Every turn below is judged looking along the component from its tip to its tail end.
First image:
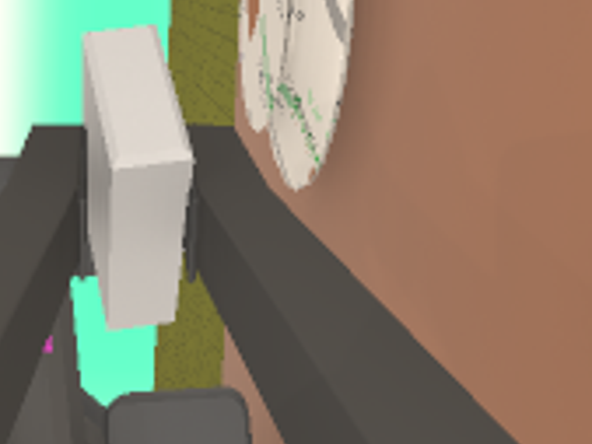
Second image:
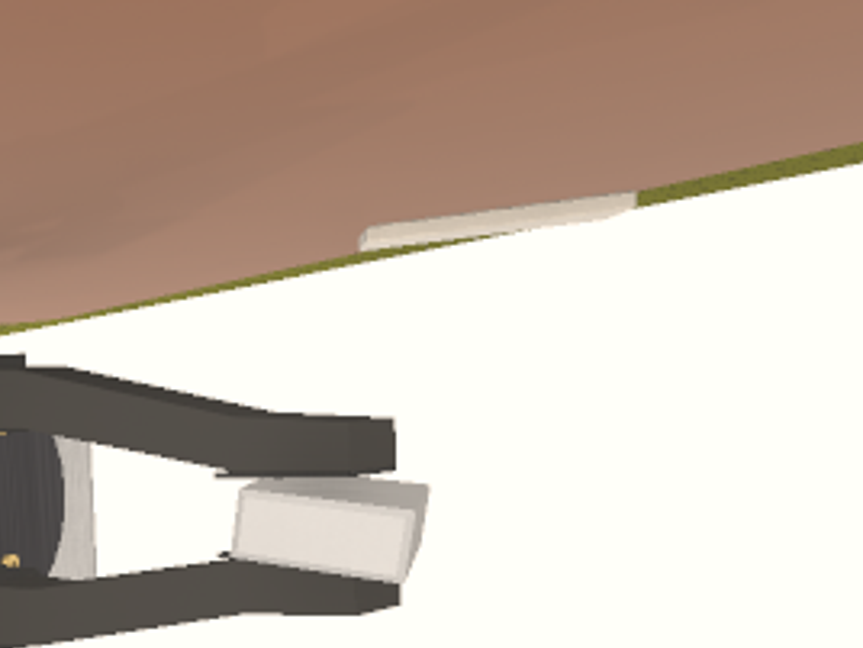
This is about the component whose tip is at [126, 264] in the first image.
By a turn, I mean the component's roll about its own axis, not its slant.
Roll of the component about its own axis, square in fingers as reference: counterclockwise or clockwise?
clockwise
